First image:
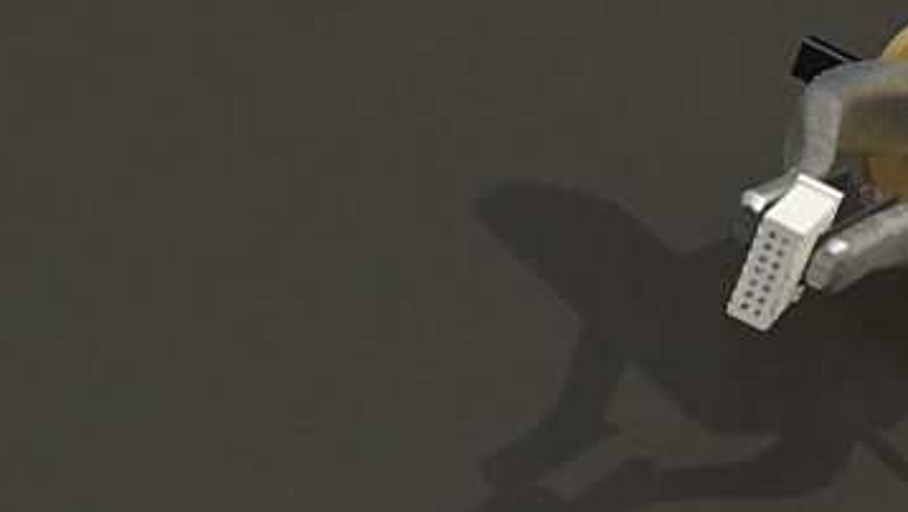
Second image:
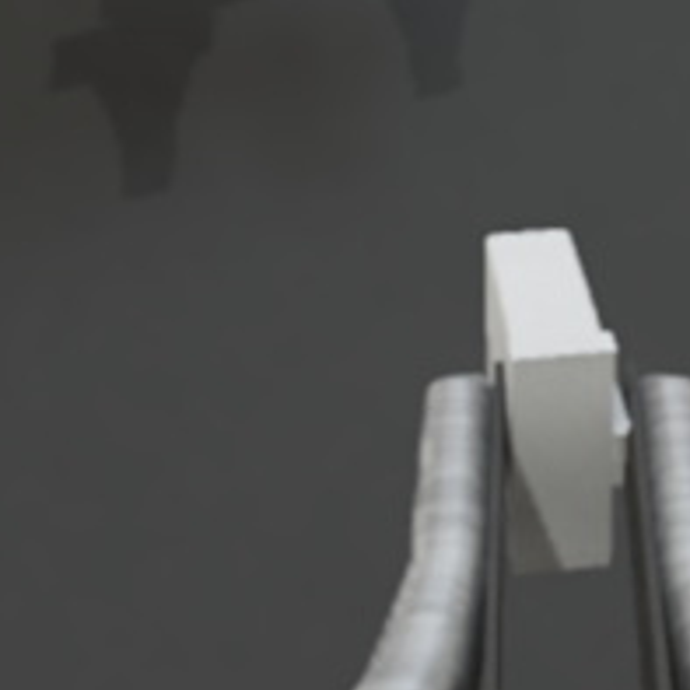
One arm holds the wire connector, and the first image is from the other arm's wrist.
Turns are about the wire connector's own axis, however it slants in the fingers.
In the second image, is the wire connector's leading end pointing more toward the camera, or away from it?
Away
